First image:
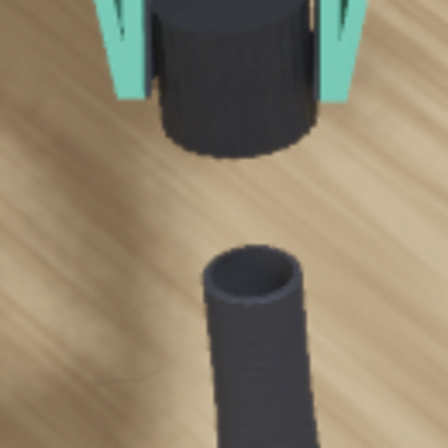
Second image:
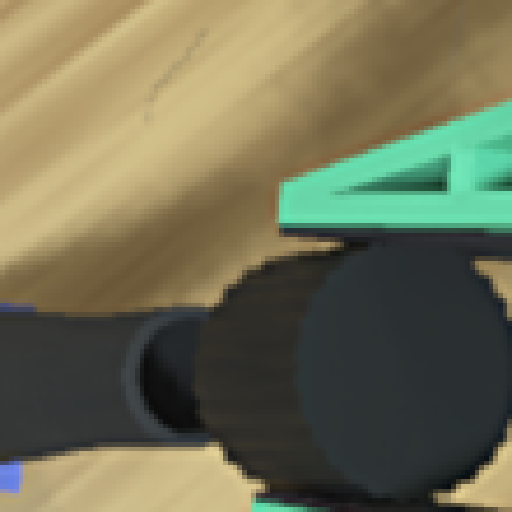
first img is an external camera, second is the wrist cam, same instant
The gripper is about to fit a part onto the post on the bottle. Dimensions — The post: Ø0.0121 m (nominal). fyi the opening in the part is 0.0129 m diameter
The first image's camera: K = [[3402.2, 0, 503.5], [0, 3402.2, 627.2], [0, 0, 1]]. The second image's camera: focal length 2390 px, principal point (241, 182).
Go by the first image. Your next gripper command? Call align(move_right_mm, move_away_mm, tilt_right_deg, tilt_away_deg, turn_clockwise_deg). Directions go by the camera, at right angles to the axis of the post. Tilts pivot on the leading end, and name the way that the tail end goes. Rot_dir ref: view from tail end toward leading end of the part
align(-0.3, 0.6, 0, -1, 0)
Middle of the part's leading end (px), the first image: (240, 117)
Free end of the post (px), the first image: (251, 272)
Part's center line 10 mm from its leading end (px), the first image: (233, 41)
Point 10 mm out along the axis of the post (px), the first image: (245, 202)
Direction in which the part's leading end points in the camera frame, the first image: [0.03, 0.76, 0.65]
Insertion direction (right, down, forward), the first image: [0.03, 0.75, 0.66]
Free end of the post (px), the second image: (192, 376)
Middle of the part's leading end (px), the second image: (304, 374)
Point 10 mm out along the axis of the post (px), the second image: (243, 373)
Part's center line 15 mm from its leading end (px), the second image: (403, 369)
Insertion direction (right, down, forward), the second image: [-0.42, 0.10, 0.90]
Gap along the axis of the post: 22.2 mm
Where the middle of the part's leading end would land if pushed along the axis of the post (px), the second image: (185, 380)
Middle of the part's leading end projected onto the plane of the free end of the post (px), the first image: (255, 275)
